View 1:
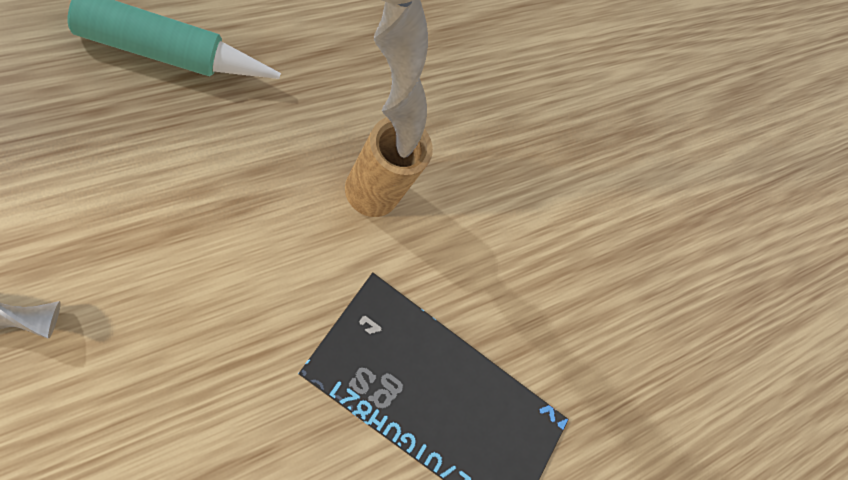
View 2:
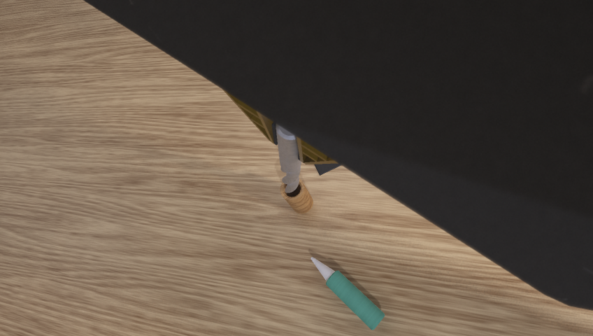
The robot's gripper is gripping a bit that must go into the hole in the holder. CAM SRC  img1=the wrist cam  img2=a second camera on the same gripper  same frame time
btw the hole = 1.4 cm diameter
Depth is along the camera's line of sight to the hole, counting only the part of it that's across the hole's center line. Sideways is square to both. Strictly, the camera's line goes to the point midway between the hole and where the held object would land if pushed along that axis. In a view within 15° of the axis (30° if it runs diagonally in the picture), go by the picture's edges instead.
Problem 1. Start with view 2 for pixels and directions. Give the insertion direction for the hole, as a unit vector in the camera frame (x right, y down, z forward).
[0.24, 0.42, 0.87]
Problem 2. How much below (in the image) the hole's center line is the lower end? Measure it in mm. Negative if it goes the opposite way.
-0.1
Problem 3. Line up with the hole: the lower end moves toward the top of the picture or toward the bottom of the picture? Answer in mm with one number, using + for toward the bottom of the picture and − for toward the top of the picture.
+0.1
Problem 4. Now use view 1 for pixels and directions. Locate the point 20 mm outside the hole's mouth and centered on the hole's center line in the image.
(421, 113)
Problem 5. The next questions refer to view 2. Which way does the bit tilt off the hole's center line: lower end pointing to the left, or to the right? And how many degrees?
left, 14.9°
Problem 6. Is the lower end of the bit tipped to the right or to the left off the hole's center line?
left
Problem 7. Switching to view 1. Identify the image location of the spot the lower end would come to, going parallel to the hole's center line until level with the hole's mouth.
(402, 144)
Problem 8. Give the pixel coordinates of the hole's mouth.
(401, 144)
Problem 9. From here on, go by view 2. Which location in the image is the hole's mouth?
(291, 188)
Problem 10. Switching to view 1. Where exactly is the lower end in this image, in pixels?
(405, 138)
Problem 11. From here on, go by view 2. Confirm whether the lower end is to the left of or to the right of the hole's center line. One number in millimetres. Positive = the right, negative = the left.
-0.1
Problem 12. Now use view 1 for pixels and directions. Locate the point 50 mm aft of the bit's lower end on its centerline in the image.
(400, 36)
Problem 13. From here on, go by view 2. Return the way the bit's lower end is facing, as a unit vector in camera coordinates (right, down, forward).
[-0.02, 0.27, 0.96]
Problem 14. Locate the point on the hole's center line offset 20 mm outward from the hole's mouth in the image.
(285, 178)
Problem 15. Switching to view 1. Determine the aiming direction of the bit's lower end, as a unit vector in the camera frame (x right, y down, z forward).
[0.00, 0.33, 0.94]
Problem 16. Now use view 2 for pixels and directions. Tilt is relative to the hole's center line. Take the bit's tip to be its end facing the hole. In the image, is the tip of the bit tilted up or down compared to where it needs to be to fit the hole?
up
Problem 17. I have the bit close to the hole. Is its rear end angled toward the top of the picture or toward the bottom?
Bottom
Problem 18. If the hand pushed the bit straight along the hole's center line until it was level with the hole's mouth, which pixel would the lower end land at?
(291, 188)
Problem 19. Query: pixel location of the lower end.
(290, 186)
